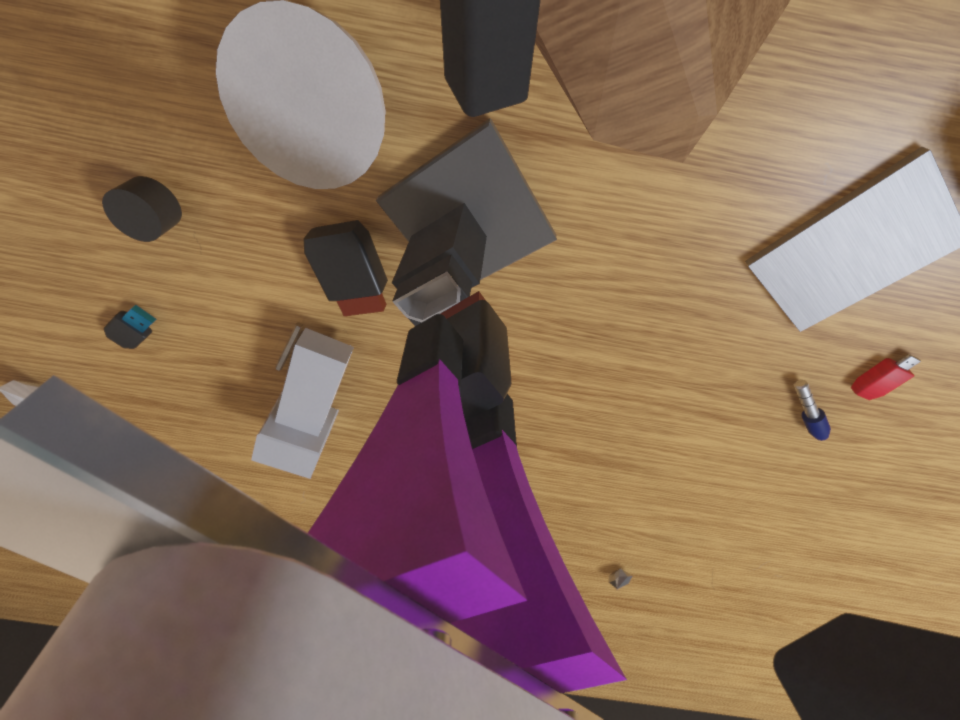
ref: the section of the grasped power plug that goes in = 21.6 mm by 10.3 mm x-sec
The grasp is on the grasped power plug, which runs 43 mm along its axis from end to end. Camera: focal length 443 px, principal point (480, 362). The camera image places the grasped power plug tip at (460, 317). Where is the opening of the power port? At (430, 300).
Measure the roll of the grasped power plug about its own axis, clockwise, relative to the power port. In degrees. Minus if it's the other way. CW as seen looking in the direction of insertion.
0

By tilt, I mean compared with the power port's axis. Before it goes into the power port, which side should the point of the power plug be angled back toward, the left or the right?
It should be angled back toward the right.

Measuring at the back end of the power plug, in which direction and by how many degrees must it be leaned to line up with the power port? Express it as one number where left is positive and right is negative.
+3°

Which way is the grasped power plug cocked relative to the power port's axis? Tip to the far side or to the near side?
far side

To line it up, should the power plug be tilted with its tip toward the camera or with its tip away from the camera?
Tilt it 5° with its tip toward the camera.

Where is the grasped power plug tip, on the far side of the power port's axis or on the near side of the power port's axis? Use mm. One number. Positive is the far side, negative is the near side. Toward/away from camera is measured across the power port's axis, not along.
-3.9

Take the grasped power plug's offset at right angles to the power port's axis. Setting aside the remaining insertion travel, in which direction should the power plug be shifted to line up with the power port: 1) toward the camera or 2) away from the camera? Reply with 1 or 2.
2
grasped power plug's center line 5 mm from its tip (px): (459, 325)
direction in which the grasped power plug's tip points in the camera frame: [0.00, -0.61, 0.79]
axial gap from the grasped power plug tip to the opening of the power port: 10.7 mm
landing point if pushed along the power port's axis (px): (463, 299)
